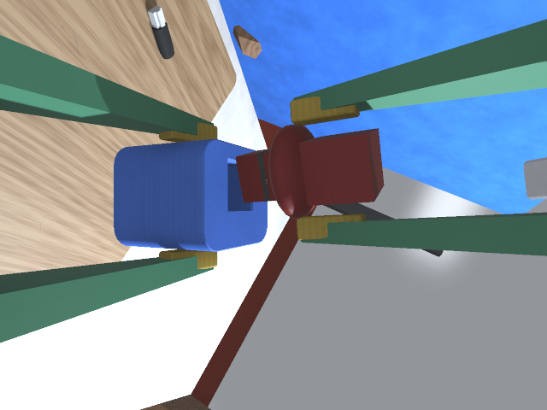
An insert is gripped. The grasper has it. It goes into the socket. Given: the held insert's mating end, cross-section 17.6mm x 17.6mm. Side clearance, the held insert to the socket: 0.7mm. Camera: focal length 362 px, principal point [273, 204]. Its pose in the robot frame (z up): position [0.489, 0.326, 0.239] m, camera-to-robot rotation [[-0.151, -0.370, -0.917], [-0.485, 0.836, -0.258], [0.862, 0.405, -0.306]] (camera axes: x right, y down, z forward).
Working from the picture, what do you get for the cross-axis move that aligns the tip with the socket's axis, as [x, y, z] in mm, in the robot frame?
[-4.2, 1.7, 1.8]
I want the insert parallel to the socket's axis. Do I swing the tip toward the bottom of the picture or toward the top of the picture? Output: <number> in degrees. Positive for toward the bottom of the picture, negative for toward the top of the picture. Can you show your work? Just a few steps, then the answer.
Tip at [249, 175]
30 mm back along its center line: [323, 168]
If it were straight, that would be at [323, 172]
The difference has a component of 4.9 px toward the top of the picture
At about 2.8 px/mm, that's 4.9 / 2.8 = 1.8 mm
Its rear end leans asin(1.8 / 30) = 3° that way, so its tip points toward the bottom of the picture
=> -3
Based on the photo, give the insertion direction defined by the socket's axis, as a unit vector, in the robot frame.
[-0.25, 0.33, -0.91]
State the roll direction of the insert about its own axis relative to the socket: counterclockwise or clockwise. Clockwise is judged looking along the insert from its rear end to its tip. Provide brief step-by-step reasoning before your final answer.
Across its tip, its midline runs from [245, 154] to [253, 196]
Matched to the socket, that would run from [248, 154] to [250, 196]
So it's rolled about 15° counterclockwise
=> counterclockwise
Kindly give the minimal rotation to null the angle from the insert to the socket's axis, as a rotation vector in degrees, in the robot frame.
[-3, -2, 0]
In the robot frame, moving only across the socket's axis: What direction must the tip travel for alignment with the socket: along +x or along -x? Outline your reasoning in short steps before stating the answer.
Move toward the bottom of the picture ≈ 4.0 mm, along [-0.44, 0.80, 0.41]
Move to the far side ≈ 2.9 mm, along [-0.86, -0.50, 0.05]
x: 4.0 × -0.44 + 2.9 × -0.86 = -4.3 mm
=> -x
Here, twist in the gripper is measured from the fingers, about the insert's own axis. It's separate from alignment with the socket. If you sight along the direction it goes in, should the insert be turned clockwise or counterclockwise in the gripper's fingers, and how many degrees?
Clockwise, 15 degrees
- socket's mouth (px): [241, 186]
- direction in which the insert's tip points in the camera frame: [-0.91, 0.06, 0.42]
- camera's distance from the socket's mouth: 14.8 cm
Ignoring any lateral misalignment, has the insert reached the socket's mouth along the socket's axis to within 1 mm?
no
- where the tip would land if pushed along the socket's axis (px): [237, 176]
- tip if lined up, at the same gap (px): [253, 185]
